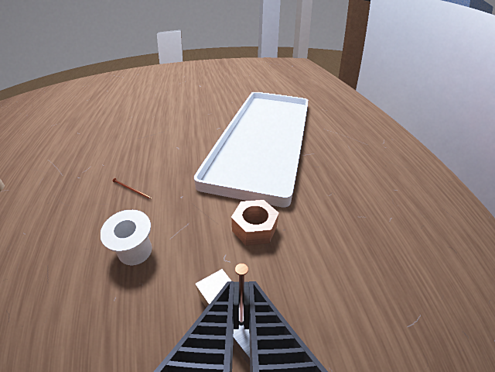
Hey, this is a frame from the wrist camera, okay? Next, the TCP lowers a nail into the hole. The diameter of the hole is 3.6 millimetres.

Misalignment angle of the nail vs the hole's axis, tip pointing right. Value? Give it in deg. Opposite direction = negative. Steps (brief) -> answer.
Tip at x=241, y=322
50 mm back along its center line: x=241, y=277
If it were straight, that would be at x=241, y=277
The difference has a component of 0.0 px right
At about 2.54 px/mm, that's 0.0 / 2.54 = 0.0 mm
Its top leans asin(0.0 / 50) = 0° that way
Answer: 0
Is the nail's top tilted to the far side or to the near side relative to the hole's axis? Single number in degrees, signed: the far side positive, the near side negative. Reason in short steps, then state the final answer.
If it were straight, the nail would be seen about 21° from end-on
It's seen about 21° from end-on
Its top leans 21 - 21 = 0°
Answer: 0
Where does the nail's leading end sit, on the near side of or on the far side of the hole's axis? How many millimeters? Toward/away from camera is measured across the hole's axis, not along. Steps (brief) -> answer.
Tip at x=241, y=322, hole at x=241, y=322
Gap along the axis ≈ 2.3 mm
Pushed straight in, it lands at x=241, y=323
Its miss has a component of 0.7 px to the near side
Scale that way ≈ 1.62 px/mm
Offset = 0.7 / 1.62 = 0.4 mm
Answer: Near side, 0.4 mm
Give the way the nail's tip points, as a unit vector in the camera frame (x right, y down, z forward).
[-0.02, 0.76, 0.65]
